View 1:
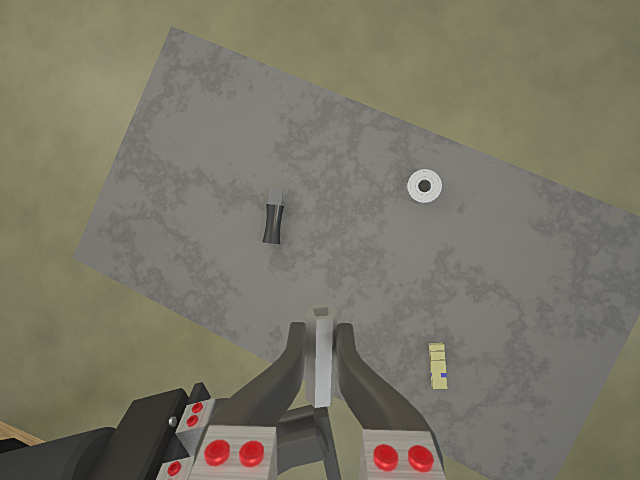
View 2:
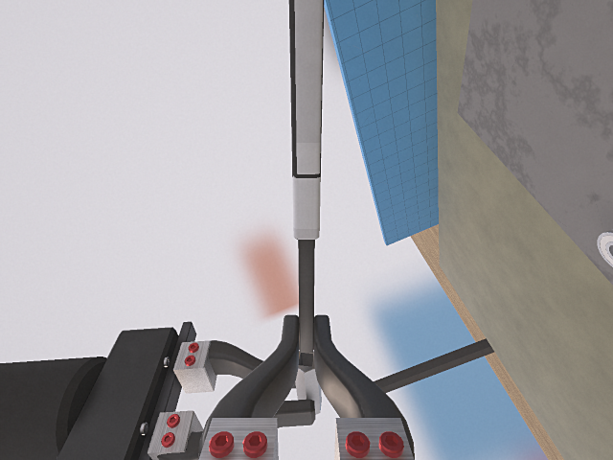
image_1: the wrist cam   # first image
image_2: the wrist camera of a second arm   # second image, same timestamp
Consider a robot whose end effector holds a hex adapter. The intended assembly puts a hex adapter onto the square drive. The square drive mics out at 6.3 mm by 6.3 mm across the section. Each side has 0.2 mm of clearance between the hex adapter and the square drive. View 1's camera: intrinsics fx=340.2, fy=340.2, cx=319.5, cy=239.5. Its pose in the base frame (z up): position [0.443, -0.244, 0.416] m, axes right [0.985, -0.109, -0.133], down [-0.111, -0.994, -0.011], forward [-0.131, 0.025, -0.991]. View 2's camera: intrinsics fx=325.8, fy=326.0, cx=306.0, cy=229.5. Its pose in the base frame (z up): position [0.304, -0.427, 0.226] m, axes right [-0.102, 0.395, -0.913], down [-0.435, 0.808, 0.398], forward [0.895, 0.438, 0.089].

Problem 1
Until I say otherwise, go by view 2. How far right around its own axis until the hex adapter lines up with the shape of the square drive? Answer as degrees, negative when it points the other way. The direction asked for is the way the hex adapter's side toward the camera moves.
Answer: +9

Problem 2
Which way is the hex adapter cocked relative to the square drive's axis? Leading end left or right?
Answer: left

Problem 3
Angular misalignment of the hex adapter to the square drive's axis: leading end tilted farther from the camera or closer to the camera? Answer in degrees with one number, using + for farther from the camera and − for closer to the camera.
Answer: -10

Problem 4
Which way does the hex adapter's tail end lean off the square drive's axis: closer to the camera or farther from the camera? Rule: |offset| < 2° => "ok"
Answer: farther

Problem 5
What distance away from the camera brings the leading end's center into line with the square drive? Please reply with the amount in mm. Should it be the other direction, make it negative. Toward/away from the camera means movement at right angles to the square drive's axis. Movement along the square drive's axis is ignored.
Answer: -1.2

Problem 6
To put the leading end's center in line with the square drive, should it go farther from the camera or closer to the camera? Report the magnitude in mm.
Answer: closer, 1.2 mm
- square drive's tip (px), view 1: (320, 411)
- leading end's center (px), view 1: (320, 397)
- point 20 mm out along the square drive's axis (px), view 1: (313, 378)
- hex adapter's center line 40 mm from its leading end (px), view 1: (321, 319)
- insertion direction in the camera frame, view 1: [0.15, 0.92, 0.37]
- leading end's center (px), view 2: (306, 359)
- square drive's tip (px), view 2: (306, 347)
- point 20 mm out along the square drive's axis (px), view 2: (306, 378)
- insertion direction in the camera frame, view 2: [0.00, -0.90, -0.44]
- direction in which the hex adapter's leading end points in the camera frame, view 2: [-0.06, -0.81, -0.58]
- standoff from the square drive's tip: 8.8 mm
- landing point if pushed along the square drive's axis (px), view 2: (306, 345)
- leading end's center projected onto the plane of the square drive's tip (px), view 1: (323, 411)
